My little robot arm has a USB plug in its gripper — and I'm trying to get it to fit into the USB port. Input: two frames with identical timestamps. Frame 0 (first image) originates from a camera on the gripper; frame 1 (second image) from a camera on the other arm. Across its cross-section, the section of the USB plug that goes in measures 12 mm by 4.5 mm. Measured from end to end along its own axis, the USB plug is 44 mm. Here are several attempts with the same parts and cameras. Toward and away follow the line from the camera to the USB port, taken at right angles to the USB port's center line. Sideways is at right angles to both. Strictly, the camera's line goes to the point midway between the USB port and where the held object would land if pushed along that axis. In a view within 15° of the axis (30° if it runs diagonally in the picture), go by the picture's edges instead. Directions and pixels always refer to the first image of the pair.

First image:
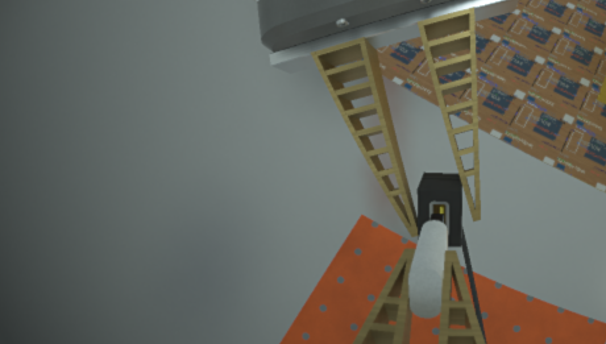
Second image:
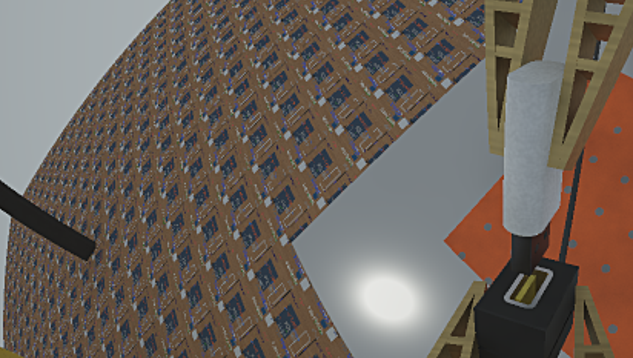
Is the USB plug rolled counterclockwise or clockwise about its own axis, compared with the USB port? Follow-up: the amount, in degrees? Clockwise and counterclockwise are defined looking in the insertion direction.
0°
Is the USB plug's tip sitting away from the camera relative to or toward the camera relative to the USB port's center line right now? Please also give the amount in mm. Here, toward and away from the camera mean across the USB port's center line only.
0.0 mm
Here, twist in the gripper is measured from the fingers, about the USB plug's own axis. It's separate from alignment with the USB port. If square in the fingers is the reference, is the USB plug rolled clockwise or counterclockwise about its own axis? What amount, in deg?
0°
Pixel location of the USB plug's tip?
(437, 228)
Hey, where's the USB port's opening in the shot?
(439, 219)
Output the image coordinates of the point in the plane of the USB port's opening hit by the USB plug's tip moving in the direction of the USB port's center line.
(439, 219)

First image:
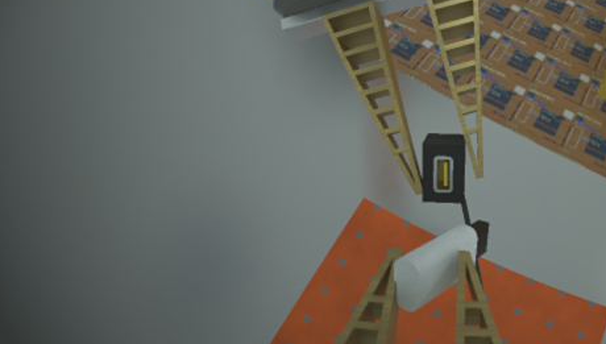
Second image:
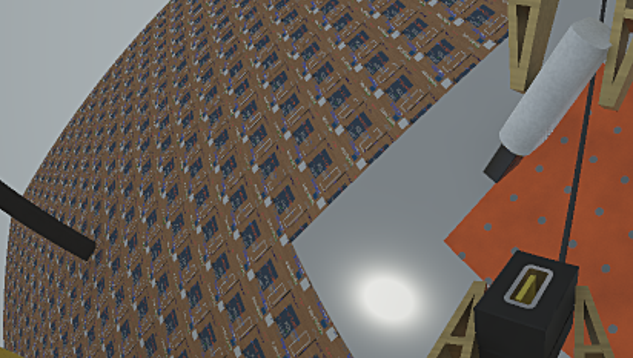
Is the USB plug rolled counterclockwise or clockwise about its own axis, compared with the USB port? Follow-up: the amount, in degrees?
clockwise, 3°
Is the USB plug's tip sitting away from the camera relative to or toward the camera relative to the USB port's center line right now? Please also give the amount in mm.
away, 16.2 mm
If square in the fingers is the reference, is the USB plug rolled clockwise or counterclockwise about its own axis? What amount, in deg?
clockwise, 4°
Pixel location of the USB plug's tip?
(482, 235)
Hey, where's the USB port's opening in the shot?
(443, 174)
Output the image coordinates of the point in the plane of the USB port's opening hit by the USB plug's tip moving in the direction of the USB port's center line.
(481, 214)

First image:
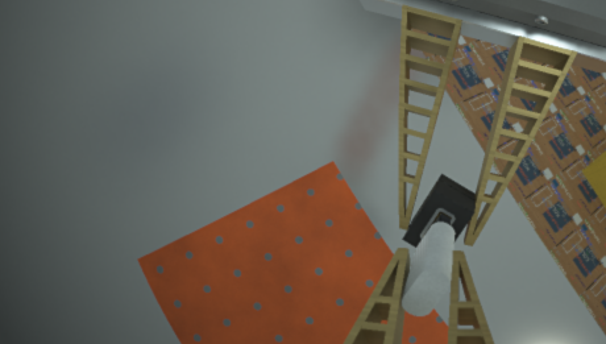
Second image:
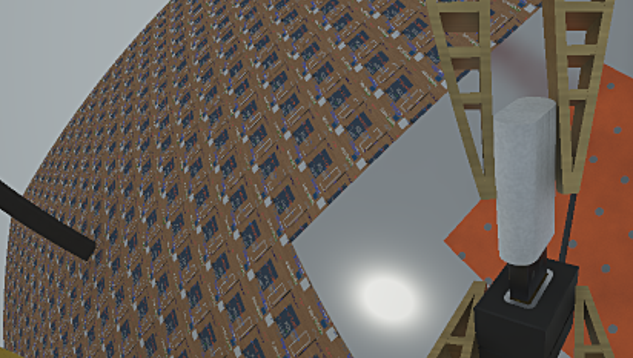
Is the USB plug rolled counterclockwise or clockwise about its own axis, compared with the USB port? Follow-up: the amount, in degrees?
0°
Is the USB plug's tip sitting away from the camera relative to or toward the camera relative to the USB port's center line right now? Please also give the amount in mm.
away, 0.1 mm
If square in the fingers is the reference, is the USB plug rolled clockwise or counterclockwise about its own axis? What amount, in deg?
clockwise, 31°
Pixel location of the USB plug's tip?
(437, 228)
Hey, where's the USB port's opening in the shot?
(437, 227)
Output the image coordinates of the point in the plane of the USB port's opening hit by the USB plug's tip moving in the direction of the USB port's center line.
(437, 227)

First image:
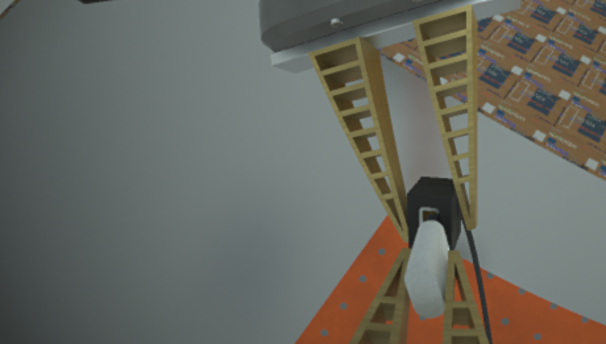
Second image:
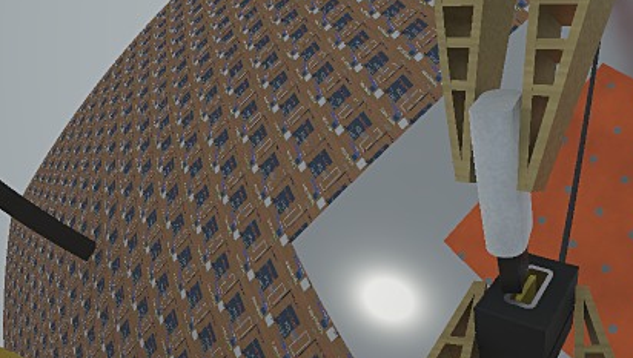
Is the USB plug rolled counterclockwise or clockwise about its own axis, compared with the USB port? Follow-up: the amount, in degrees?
counterclockwise, 14°
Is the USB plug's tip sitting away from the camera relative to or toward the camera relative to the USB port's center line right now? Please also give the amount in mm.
toward, 1.5 mm
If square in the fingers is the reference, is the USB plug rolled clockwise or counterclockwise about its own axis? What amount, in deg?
counterclockwise, 14°
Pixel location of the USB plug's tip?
(437, 228)
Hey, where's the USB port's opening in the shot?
(429, 226)
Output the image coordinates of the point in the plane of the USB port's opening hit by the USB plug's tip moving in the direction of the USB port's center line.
(438, 226)

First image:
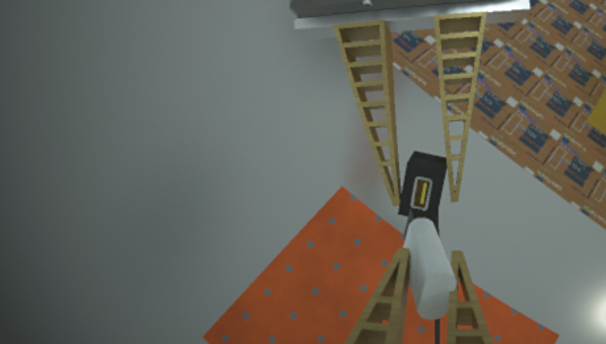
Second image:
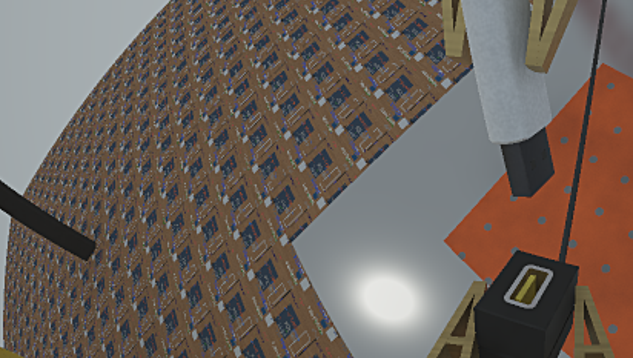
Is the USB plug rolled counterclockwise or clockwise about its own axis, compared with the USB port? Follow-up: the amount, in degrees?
clockwise, 3°
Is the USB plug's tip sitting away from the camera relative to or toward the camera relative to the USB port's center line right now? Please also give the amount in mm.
away, 1.5 mm
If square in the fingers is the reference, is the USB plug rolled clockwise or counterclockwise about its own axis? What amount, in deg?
clockwise, 14°
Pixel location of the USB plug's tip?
(412, 222)
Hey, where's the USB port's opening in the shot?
(421, 193)
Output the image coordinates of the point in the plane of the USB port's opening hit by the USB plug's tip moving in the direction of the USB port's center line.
(421, 197)

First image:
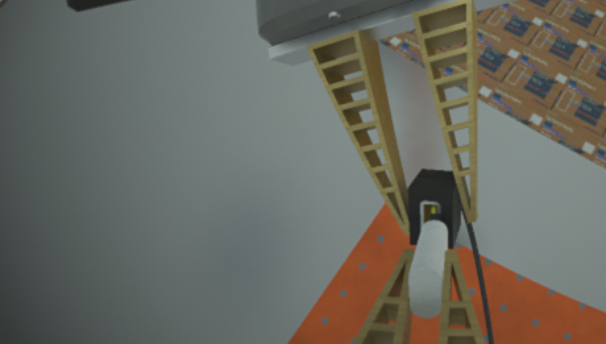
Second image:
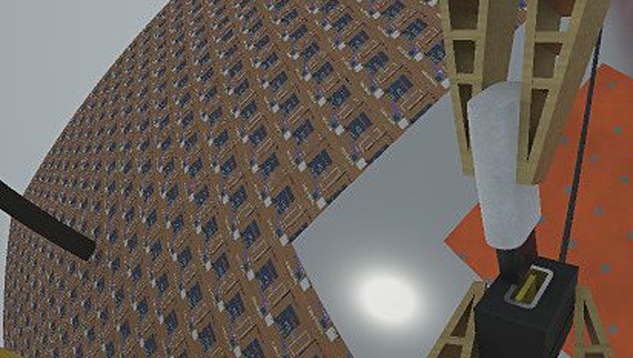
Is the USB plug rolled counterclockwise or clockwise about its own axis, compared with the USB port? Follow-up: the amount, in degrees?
0°
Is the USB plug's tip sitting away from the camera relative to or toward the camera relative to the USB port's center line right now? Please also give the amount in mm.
away, 0.5 mm
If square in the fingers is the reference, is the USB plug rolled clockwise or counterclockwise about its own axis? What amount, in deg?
0°
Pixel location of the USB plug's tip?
(437, 228)
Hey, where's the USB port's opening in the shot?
(430, 219)
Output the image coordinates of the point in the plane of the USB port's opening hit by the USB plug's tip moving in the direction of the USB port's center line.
(439, 224)
